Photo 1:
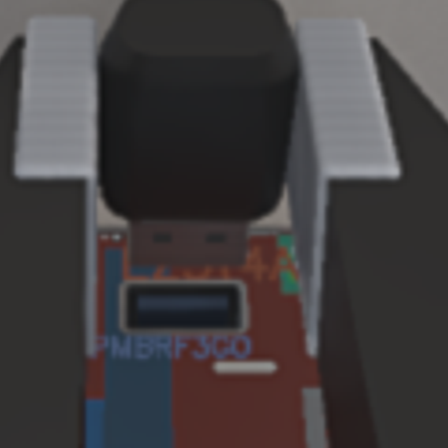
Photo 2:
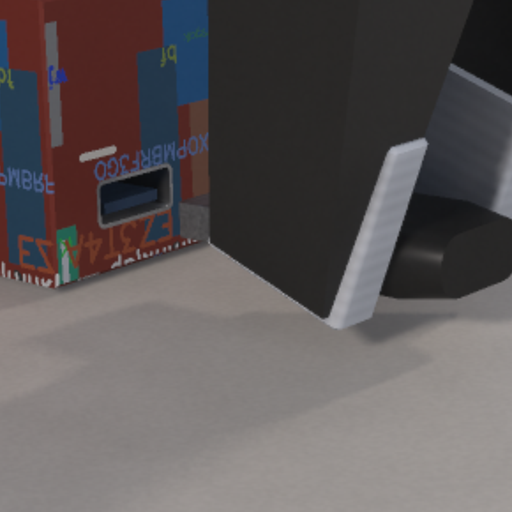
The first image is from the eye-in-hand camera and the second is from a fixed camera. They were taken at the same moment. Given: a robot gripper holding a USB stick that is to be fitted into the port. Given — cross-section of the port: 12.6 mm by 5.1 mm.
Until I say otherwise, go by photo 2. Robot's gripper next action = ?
It's lined up and straight, so guide it straight in.
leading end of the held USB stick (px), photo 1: x=186, y=246
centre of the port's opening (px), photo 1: x=183, y=307
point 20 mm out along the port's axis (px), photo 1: x=190, y=210
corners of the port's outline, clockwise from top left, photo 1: x=124, y=284, x=241, y=284, x=243, y=329, x=124, y=330
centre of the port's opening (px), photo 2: x=135, y=195
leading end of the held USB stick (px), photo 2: x=211, y=209
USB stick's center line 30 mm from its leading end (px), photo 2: x=414, y=245
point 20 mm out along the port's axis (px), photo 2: x=256, y=217
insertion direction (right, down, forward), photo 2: [-0.67, -0.12, 0.73]
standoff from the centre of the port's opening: 12.7 mm
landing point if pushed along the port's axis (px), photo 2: x=136, y=195
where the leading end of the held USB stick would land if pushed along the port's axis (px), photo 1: x=182, y=306
